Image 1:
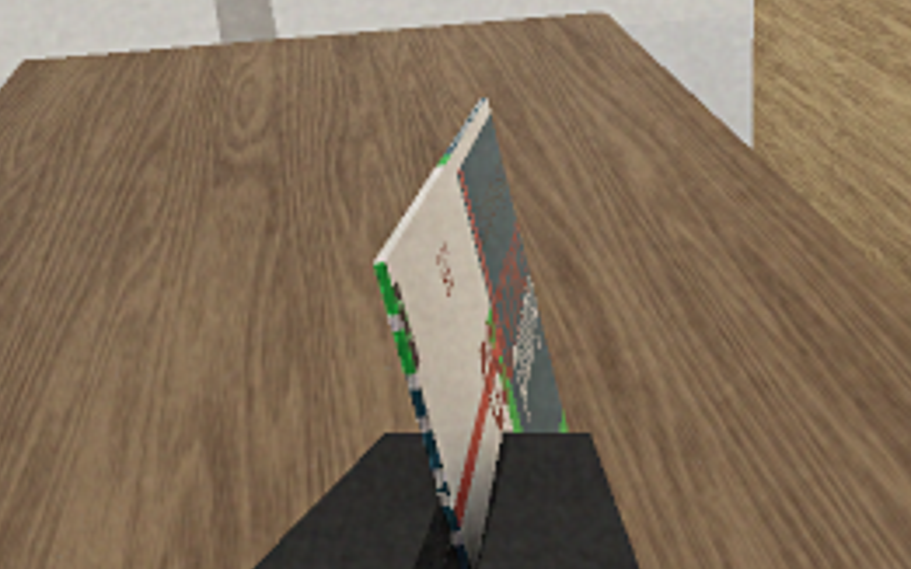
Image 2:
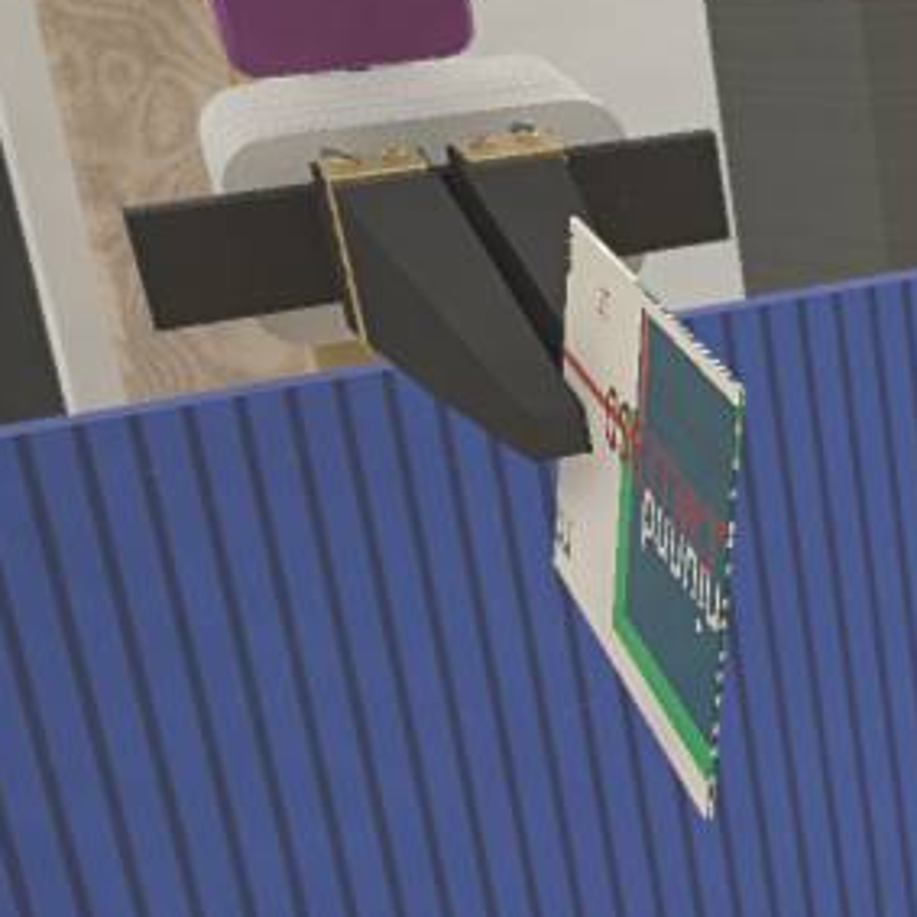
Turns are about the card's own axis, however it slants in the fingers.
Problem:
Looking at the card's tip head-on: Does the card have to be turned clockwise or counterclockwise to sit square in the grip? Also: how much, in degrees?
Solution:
counterclockwise, 12 deg
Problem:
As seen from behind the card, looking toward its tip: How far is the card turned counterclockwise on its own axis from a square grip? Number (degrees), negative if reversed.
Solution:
+12
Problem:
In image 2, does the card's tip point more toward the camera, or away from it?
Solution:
toward
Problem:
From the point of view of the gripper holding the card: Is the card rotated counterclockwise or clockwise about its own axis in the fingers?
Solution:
counterclockwise
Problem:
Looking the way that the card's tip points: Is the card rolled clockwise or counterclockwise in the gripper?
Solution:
counterclockwise
